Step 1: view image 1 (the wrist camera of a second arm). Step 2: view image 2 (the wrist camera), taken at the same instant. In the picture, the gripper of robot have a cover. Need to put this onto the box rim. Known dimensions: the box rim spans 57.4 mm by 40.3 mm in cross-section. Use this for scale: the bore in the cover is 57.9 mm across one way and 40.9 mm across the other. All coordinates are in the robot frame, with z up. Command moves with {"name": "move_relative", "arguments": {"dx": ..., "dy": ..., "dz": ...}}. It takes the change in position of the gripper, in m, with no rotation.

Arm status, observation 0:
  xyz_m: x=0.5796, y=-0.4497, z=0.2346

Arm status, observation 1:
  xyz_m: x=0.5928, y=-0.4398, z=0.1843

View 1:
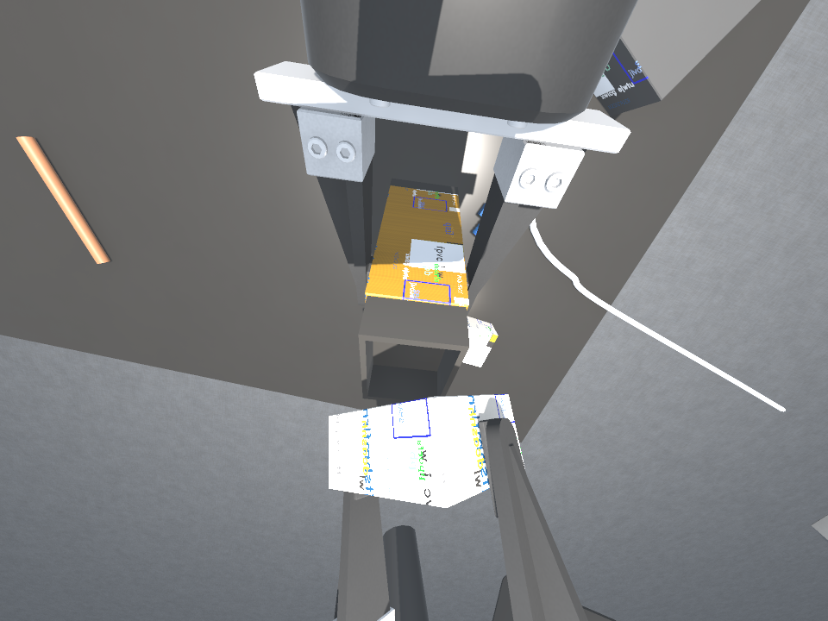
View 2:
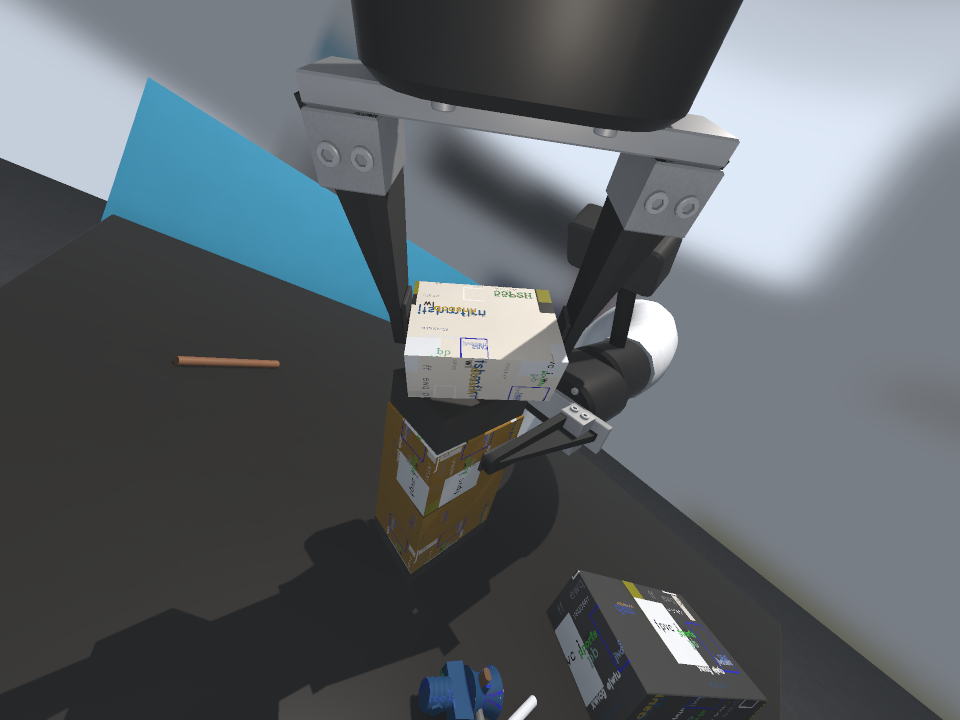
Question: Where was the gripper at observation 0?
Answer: x=0.5796, y=-0.4497, z=0.2346

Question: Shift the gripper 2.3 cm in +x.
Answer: {"name": "move_relative", "arguments": {"dx": 0.0230, "dy": 0.0000, "dz": 0.0000}}
